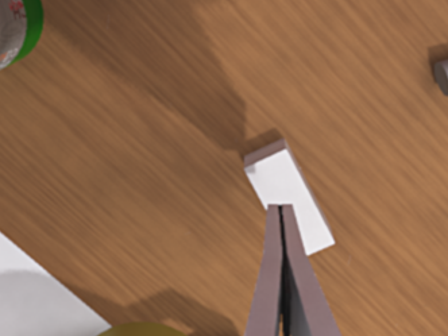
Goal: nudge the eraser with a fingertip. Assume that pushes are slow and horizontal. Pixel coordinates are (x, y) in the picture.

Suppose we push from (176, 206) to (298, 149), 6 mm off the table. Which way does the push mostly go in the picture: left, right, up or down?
right

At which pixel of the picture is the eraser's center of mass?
(289, 199)

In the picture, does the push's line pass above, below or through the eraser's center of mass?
Above it

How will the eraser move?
It slides, and turns clockwise by about 50° (seen from above).
